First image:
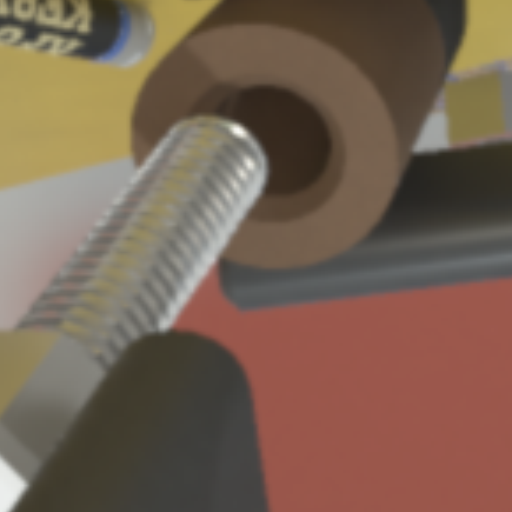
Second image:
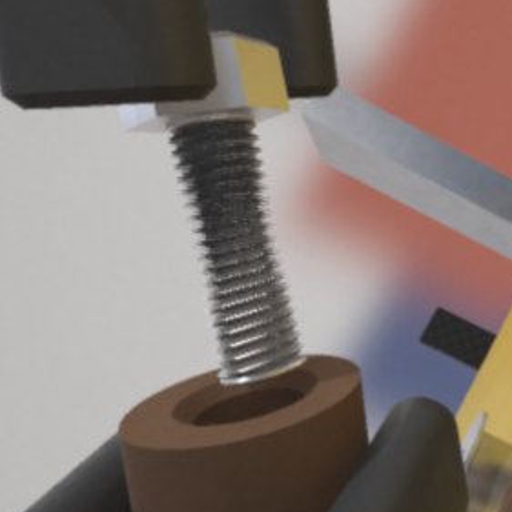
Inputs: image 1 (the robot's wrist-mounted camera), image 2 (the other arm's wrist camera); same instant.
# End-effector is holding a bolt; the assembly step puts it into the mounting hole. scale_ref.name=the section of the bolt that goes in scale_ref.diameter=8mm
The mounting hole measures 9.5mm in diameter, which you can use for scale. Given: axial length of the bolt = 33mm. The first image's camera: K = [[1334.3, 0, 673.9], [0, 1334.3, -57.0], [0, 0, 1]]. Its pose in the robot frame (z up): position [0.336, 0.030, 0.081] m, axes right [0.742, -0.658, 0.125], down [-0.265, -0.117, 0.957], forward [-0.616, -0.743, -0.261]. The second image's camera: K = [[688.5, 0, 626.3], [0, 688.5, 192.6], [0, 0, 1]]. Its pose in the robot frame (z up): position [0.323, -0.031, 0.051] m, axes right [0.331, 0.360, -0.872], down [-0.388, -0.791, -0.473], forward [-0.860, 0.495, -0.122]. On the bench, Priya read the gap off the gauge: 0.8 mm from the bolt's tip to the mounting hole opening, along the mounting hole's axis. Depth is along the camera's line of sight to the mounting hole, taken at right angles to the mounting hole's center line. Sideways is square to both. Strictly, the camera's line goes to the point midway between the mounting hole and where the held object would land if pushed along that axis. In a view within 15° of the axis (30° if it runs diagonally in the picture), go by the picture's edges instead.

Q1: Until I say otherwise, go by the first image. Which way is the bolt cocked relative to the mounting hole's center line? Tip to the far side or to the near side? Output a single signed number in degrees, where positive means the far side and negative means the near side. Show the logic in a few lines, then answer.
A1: If it were straight, the bolt would be seen about 33° from end-on
It's seen about 42° from end-on
Its back end leans 42 - 33 = 9° to the far side, so its tip points to the near side
=> -9

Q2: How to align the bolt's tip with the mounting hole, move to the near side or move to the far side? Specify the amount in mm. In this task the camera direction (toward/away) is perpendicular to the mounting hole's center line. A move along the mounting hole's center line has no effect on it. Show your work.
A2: The first image: tip at (218, 158), mounting hole at (264, 149)
The second image: tip at (264, 373), mounting hole at (248, 394)
Let g be the gap along the axis, d the offset away from the first image's camera, and s the offset to the right in the first image
s ≈ -2.4 mm
In the first image it looks 2.3 mm out along the axis: 0.52 g + 0.85 d + 0.02 s = 2.3
In the second image it looks 1.7 mm out along the axis: 0.94 g + 0.33 d - 0.09 s = 1.7
Solving: g = 0.8 mm, d = 2.3 mm
=> 2.3 mm to the near side
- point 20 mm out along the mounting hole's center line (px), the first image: (161, 296)
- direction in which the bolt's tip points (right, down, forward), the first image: [0.11, -0.43, 0.90]
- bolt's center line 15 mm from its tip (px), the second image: (233, 226)
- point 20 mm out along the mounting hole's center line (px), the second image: (218, 188)
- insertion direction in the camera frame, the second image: [0.06, 0.99, 0.15]
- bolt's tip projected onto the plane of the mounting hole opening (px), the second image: (265, 380)
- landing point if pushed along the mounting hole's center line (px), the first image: (221, 153)

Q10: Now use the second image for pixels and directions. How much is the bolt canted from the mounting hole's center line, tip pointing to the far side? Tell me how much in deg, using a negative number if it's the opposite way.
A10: -9

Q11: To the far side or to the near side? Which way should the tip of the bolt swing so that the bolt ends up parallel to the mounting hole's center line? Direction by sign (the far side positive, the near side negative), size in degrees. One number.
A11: 9
